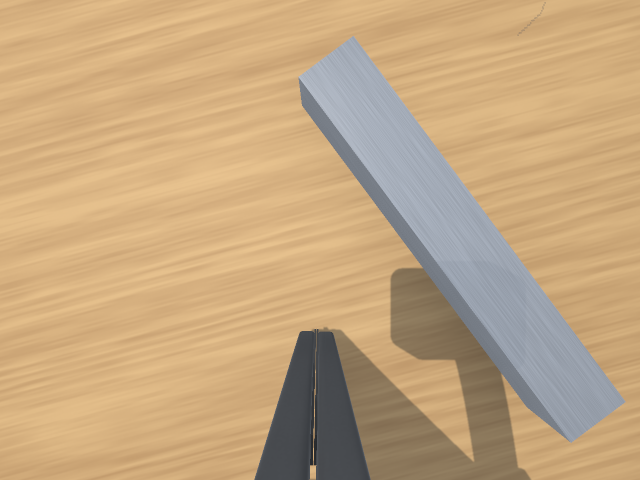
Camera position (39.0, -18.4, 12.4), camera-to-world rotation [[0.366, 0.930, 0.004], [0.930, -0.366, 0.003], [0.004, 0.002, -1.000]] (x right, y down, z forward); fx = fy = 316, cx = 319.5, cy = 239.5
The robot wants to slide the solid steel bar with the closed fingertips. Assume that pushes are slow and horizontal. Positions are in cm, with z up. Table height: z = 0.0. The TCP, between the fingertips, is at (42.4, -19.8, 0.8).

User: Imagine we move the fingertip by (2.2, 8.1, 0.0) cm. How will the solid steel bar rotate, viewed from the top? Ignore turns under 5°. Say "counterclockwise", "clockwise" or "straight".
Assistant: counterclockwise
